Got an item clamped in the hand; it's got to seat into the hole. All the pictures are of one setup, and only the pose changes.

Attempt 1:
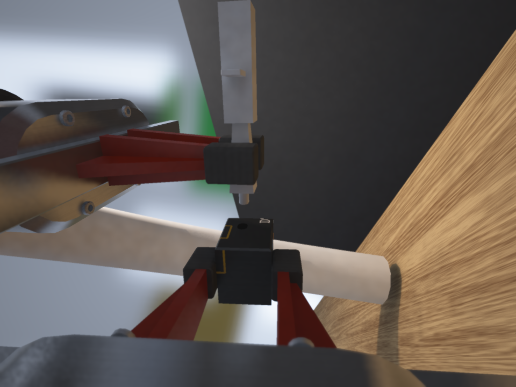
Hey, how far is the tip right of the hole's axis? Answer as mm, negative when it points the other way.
1.0

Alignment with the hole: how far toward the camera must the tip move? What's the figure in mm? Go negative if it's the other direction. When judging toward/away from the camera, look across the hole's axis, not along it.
-1.8

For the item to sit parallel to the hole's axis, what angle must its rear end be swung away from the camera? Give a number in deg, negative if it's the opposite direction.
0

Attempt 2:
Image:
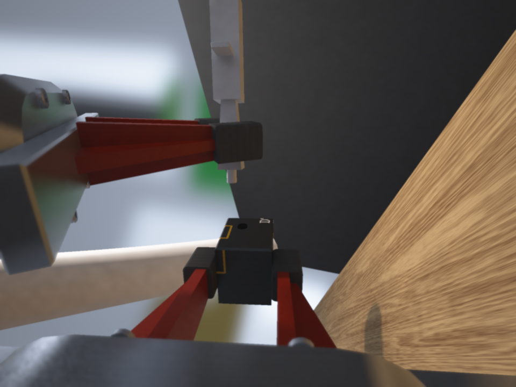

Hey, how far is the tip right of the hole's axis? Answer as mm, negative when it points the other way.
-3.5

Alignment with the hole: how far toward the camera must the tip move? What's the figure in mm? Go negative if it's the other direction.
2.1

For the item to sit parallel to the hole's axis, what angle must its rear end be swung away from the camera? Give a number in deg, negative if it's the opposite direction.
-10

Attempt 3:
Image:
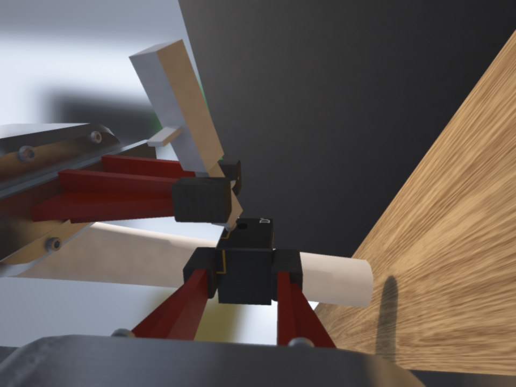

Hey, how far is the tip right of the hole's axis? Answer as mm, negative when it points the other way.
-4.5

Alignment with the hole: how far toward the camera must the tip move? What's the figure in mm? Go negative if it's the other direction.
-3.4

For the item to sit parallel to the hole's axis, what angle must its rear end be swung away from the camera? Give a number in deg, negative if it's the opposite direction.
17

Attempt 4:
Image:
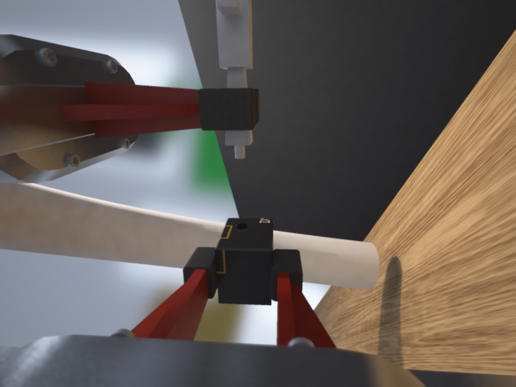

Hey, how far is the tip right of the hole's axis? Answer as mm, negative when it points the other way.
0.0

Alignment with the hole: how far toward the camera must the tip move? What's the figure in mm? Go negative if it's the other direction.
0.0

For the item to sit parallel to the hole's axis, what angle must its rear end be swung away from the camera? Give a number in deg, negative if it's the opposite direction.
0

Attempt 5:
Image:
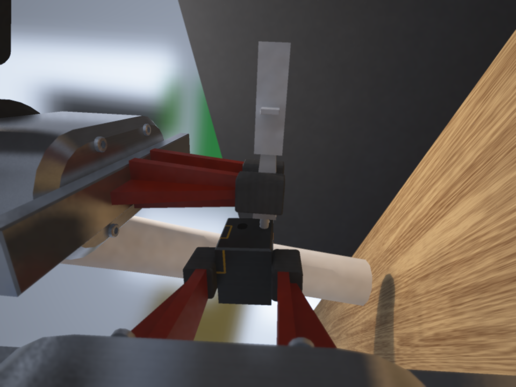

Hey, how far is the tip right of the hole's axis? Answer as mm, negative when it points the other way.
9.0

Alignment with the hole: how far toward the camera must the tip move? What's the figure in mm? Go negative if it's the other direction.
-0.9

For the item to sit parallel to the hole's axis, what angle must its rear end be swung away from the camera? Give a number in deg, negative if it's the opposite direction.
1

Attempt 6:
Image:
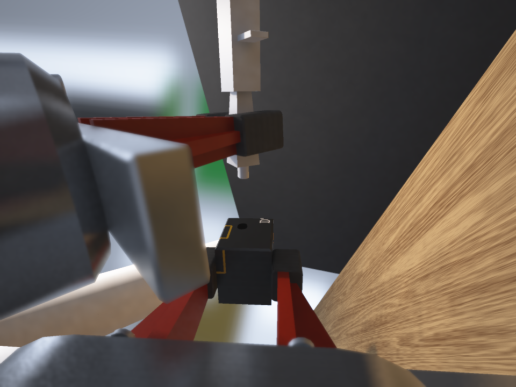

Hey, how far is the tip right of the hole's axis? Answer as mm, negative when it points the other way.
1.0

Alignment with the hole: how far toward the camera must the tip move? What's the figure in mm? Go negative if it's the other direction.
-1.2

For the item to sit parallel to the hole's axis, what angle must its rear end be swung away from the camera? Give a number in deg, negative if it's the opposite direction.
0

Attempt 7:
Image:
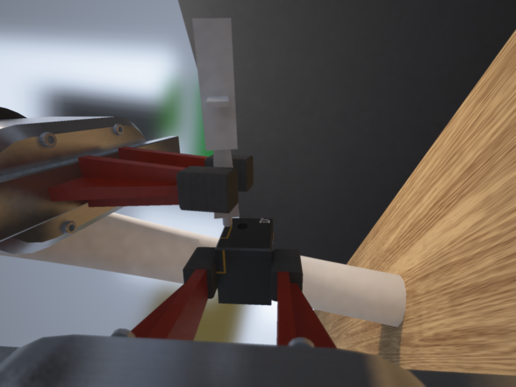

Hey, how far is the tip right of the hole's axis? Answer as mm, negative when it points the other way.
-5.8

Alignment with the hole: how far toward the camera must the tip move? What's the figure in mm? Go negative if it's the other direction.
-6.8

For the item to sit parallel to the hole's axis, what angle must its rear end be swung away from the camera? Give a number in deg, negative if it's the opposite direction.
7

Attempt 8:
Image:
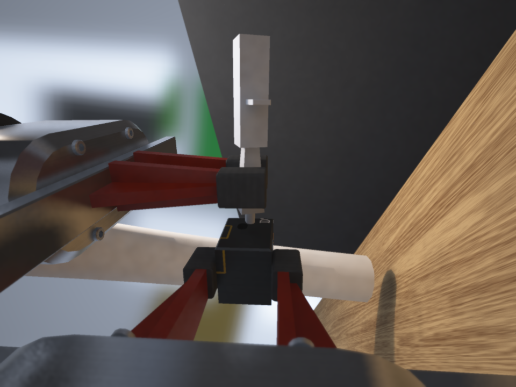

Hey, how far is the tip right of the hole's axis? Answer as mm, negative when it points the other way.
3.1

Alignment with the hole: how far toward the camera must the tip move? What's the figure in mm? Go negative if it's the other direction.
-1.1

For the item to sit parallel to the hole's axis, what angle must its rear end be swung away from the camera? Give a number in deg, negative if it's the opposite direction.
-1
